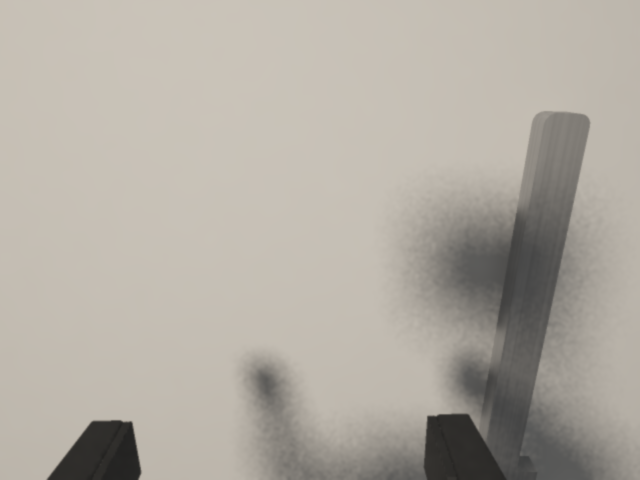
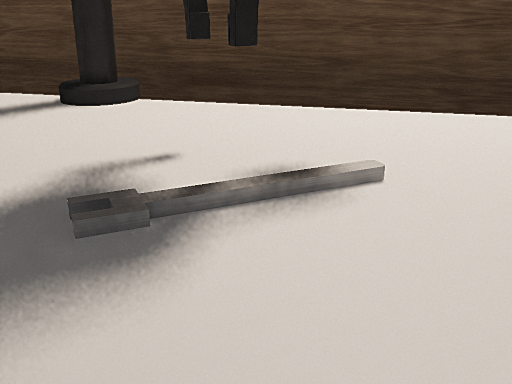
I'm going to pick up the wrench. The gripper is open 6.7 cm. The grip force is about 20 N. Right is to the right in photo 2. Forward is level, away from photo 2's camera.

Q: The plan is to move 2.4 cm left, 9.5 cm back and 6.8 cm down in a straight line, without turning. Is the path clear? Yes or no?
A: Yes
